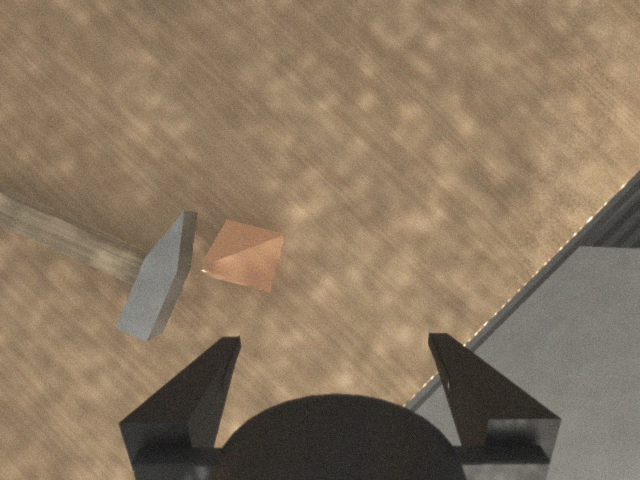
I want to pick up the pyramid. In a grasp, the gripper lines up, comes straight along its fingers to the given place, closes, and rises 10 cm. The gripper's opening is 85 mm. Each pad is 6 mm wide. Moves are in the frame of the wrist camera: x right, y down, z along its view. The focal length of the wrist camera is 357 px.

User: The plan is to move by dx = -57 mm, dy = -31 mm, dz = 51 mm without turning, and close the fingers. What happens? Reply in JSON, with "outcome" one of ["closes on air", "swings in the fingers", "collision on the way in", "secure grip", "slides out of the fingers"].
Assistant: {"outcome": "secure grip"}
